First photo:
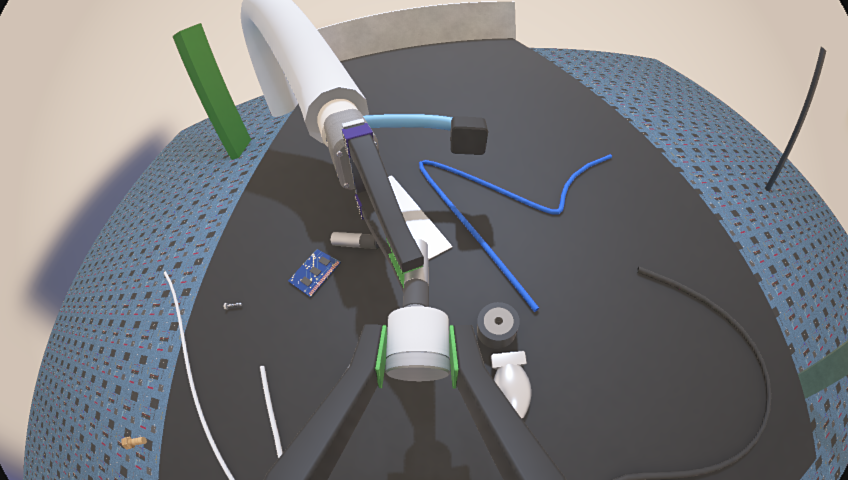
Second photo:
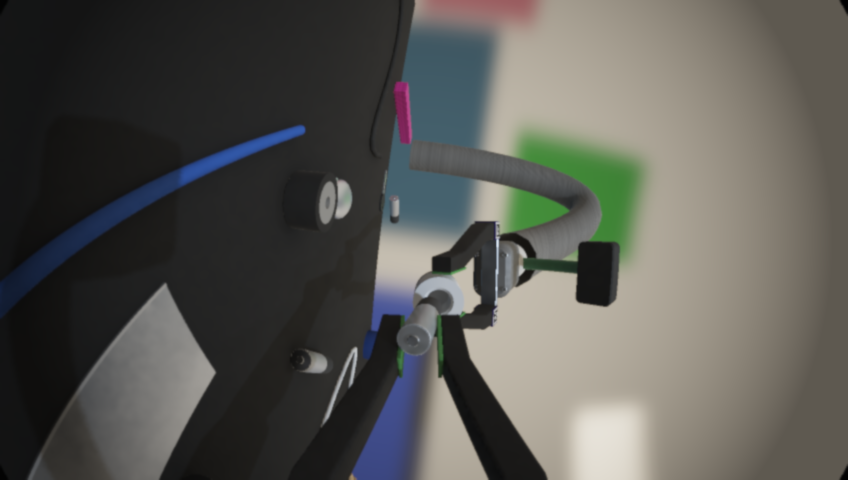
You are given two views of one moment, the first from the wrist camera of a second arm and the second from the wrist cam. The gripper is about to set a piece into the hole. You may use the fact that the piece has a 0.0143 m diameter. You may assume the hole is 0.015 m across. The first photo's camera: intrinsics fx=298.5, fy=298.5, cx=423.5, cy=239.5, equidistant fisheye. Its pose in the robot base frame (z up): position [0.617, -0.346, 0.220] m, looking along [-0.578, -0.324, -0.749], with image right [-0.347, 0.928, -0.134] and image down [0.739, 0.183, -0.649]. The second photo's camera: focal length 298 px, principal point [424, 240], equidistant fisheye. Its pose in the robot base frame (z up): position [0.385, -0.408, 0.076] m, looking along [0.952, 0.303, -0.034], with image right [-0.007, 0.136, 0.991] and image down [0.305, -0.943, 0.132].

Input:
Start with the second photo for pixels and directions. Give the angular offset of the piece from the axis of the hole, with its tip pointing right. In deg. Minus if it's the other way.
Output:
7.9

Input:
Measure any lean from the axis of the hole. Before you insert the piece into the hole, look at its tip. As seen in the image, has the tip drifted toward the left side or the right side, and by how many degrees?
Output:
The right side, 7.9 degrees

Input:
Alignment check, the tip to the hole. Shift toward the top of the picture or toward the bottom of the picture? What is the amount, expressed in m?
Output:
up, 0.002 m

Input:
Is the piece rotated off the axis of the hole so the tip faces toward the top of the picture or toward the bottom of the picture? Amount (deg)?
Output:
down, 0.4 degrees

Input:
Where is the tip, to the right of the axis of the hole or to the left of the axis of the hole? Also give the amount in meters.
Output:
left, 0.005 m

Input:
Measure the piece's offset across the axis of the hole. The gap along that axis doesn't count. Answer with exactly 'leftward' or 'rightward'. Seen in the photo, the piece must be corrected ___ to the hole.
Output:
rightward

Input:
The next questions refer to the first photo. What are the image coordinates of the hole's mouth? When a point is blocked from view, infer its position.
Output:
[418, 319]

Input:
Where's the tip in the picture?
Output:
[415, 310]

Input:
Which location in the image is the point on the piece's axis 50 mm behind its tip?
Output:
[417, 246]

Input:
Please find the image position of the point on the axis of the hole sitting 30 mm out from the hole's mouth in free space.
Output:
[418, 270]

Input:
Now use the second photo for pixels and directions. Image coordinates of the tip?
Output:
[429, 308]

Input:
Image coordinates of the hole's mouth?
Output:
[438, 302]

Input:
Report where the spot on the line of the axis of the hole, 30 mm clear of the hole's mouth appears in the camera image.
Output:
[440, 317]

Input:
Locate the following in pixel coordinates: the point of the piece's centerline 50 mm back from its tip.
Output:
[413, 340]

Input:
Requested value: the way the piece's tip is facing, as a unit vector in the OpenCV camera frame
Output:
[0.15, -0.04, 0.99]

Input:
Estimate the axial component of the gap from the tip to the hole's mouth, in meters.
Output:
0.008 m

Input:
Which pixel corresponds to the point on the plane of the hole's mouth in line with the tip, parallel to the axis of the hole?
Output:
[429, 305]

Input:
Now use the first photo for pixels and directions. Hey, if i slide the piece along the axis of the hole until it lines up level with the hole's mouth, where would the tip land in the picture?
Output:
[415, 323]
